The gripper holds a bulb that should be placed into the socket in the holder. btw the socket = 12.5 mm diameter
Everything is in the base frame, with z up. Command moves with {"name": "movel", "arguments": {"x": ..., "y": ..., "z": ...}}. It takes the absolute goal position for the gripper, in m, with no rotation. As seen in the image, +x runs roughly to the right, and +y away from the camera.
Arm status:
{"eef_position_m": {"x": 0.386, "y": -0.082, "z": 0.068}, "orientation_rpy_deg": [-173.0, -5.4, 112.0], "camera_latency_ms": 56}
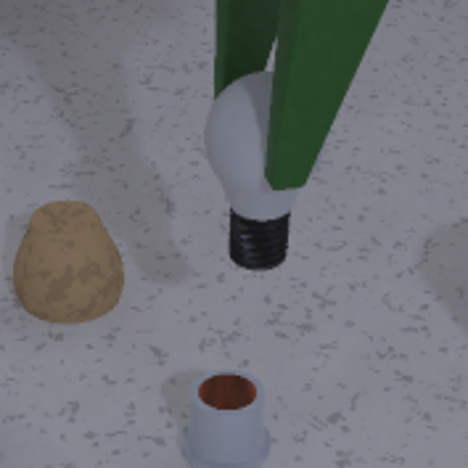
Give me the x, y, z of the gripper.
{"x": 0.386, "y": -0.082, "z": 0.068}
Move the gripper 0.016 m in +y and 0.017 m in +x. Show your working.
Now at {"x": 0.386, "y": -0.082, "z": 0.068}
Move by {"x": 0.017, "y": 0.016, "z": 0.000}
x: 0.386 + 0.017 = 0.403
y: -0.082 + 0.016 = -0.066
z: 0.068 + 0.000 = 0.068
=> {"name": "movel", "arguments": {"x": 0.403, "y": -0.066, "z": 0.068}}
